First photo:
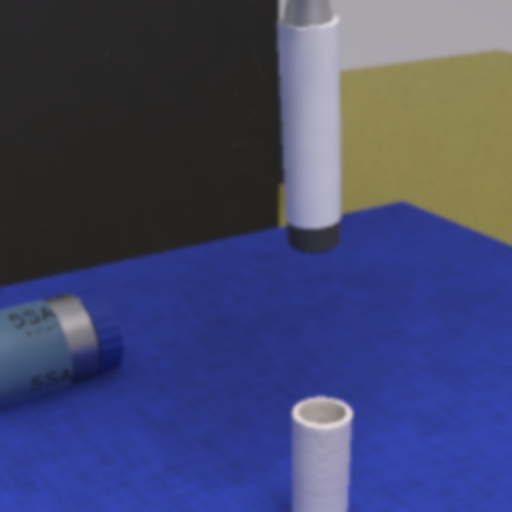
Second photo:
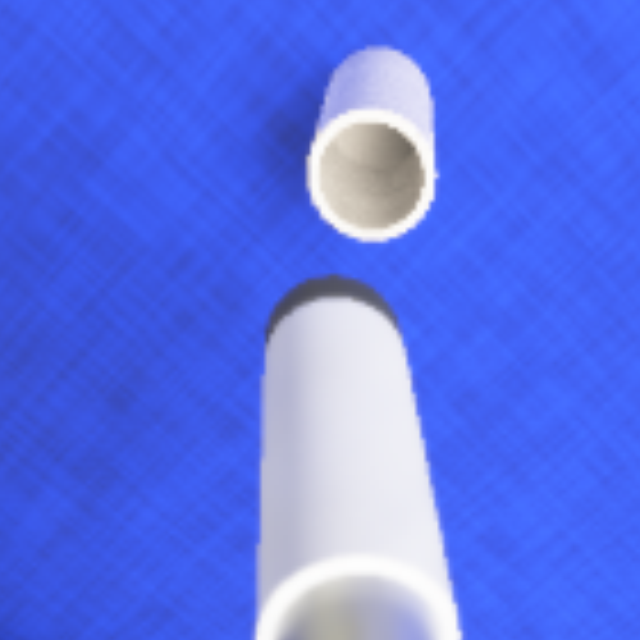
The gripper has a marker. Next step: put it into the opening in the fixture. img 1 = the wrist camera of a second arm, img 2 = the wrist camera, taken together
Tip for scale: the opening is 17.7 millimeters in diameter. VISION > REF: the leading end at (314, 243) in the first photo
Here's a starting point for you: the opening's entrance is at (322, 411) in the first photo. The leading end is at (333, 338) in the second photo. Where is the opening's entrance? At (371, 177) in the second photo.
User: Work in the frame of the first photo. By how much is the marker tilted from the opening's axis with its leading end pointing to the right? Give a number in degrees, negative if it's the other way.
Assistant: 2
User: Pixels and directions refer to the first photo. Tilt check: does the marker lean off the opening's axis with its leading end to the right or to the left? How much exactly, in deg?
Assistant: Right, 2 degrees
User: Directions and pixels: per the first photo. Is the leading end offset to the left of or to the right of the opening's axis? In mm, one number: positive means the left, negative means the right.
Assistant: 4.0
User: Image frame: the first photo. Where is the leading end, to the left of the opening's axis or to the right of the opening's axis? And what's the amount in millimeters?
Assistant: Left, 4.0 mm
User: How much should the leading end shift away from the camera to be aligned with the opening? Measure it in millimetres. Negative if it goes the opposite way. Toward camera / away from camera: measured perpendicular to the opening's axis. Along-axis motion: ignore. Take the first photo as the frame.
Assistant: -4.1
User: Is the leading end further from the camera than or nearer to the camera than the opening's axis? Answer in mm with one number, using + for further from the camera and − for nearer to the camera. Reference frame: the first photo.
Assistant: 4.1
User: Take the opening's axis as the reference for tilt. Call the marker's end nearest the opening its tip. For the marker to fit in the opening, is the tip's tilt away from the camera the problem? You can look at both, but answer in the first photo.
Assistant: Yes
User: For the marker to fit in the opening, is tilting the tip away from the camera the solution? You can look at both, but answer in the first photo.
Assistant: No
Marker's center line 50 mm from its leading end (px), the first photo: (309, 81)
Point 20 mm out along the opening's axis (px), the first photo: (323, 361)
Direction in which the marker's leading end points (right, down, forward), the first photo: [0.05, 0.78, 0.62]
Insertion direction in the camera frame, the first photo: [0.01, 0.83, 0.56]
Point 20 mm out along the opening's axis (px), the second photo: (368, 211)
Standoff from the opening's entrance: 60.5 mm
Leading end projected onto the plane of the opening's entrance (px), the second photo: (351, 205)
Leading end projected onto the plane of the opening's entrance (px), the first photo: (311, 406)
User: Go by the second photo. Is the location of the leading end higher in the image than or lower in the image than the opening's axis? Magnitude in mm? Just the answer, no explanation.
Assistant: Lower, 4.6 mm
